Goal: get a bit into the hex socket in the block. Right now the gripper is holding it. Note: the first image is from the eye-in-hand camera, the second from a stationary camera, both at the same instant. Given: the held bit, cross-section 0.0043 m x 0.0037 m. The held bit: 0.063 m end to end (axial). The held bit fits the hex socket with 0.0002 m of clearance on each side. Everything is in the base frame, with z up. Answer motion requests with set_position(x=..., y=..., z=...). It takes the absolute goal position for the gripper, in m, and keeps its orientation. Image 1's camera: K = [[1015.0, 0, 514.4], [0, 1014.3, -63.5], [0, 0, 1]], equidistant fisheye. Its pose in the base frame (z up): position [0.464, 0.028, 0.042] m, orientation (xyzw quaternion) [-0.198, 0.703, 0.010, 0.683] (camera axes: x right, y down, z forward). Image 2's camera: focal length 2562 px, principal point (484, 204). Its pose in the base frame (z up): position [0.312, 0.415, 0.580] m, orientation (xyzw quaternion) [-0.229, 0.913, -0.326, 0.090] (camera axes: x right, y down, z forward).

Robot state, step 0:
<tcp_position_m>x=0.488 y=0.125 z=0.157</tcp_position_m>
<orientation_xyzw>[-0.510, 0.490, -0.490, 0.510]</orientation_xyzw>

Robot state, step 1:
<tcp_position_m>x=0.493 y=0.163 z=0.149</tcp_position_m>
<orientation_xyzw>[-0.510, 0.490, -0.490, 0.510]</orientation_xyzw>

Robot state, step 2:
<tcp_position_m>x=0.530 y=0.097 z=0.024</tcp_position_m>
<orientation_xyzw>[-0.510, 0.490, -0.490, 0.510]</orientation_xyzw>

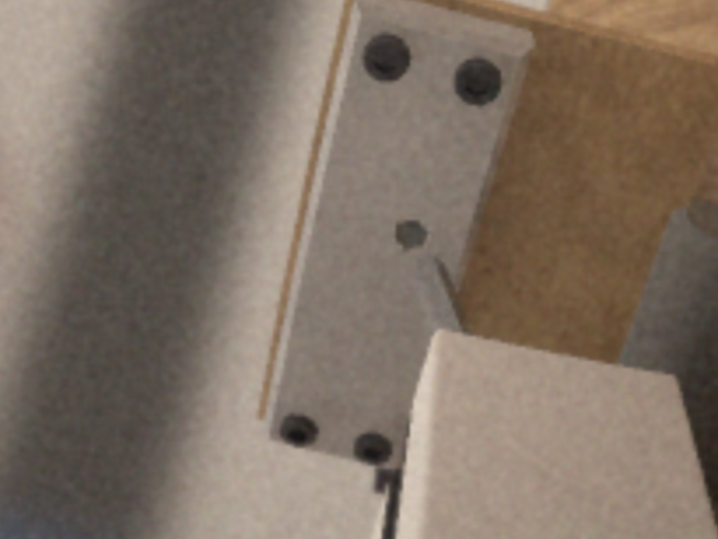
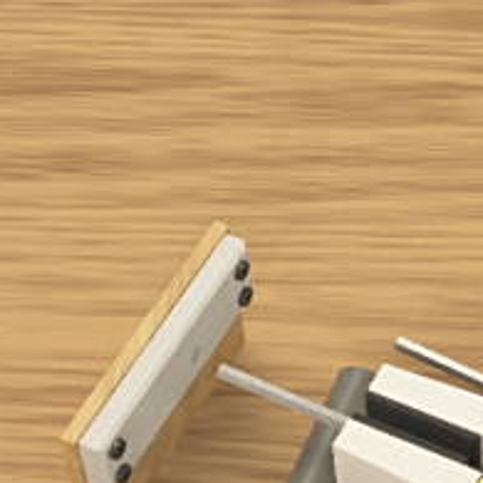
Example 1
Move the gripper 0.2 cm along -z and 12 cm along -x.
set_position(x=0.410, y=0.097, z=0.022)

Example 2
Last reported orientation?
[-0.510, 0.490, -0.490, 0.510]

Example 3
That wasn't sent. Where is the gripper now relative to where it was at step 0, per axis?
x=0.042 y=-0.028 z=-0.133
